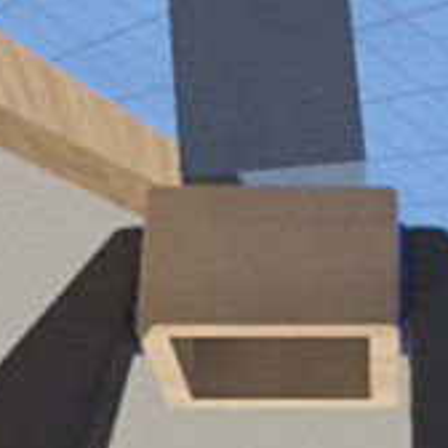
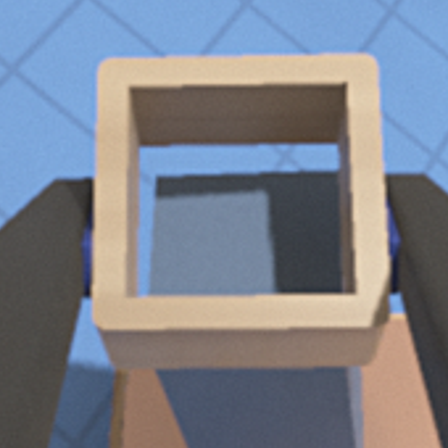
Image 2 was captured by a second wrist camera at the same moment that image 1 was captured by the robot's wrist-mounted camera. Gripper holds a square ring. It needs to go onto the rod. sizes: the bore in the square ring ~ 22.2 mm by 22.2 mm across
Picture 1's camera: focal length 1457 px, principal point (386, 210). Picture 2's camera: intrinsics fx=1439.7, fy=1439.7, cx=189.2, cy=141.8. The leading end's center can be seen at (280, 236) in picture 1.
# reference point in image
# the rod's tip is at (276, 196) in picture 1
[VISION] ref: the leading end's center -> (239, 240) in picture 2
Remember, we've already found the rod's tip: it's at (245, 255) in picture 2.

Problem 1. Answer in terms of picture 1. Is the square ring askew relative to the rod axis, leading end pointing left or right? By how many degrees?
6° right
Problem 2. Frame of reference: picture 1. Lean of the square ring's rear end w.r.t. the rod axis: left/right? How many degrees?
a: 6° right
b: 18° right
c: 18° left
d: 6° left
d
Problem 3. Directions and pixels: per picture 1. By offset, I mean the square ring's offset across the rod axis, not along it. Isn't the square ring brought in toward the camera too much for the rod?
Yes
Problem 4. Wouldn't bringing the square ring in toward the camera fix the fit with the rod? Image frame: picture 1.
No
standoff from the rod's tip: 0.0054 m
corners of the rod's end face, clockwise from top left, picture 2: (155, 175), (340, 169), (342, 342), (144, 346)
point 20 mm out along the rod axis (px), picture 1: (291, 356)
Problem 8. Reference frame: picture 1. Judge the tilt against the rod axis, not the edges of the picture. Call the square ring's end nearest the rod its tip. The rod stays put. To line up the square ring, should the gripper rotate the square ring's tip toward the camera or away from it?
Rotate the tip 10° toward the camera.
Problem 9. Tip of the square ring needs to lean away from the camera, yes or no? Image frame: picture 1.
No
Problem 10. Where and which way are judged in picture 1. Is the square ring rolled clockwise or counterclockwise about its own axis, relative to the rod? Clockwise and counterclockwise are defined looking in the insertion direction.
counterclockwise
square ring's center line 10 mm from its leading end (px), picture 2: (239, 210)
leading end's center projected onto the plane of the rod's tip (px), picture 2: (245, 262)
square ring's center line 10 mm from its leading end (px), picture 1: (277, 313)
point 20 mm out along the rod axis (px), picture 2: (223, 165)
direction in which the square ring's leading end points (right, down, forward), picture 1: [0.00, -0.90, 0.43]
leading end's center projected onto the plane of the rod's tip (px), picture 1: (276, 194)
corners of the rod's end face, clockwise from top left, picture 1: (179, 177), (367, 161), (362, 212), (196, 227)
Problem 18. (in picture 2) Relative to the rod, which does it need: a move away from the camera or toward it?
away
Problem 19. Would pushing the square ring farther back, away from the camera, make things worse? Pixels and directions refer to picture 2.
No
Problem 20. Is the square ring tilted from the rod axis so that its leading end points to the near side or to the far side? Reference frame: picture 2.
far side
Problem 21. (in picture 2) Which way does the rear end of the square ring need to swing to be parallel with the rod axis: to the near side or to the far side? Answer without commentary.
far side
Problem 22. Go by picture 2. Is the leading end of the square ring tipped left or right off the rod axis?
left
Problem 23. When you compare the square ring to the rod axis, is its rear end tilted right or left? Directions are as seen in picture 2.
right
